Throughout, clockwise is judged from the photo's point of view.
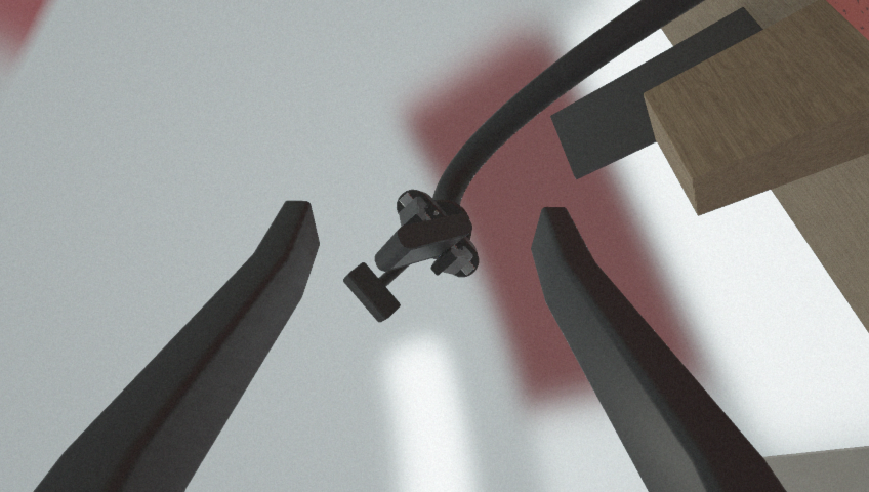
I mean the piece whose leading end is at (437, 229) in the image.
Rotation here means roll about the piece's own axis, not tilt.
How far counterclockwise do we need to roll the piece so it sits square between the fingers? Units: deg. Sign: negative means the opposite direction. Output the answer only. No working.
24
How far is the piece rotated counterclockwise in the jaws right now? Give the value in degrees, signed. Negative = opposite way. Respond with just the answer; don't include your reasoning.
-24
